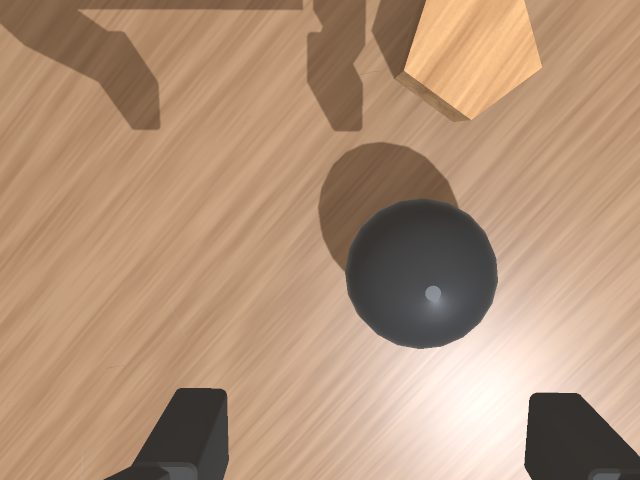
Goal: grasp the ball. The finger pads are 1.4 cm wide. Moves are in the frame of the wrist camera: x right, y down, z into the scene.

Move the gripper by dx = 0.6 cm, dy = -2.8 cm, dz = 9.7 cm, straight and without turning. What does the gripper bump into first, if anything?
The ball

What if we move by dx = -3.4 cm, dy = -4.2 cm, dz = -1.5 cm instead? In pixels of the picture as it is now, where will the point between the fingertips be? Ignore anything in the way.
[192, 219]

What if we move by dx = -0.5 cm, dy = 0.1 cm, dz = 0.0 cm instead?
[352, 436]

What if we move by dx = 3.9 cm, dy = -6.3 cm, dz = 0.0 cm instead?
[567, 119]

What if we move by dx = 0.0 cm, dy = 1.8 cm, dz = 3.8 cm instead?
[362, 450]

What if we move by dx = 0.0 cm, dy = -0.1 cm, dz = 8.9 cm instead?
[351, 343]

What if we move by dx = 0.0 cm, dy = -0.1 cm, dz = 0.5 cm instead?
[374, 416]
